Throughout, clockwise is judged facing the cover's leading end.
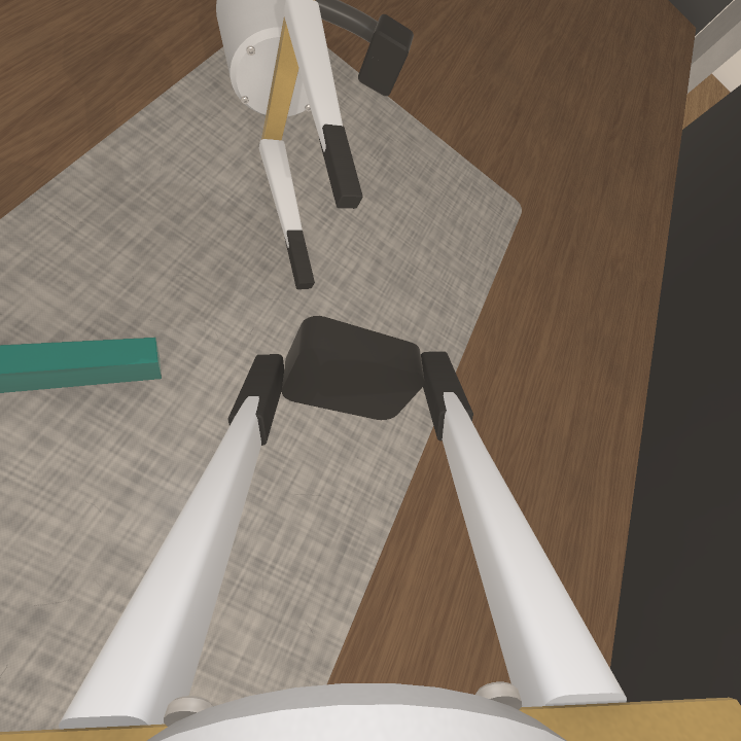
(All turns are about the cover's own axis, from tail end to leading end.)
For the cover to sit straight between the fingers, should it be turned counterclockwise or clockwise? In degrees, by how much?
23.7° clockwise

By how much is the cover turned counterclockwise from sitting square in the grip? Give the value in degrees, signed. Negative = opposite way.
23.7
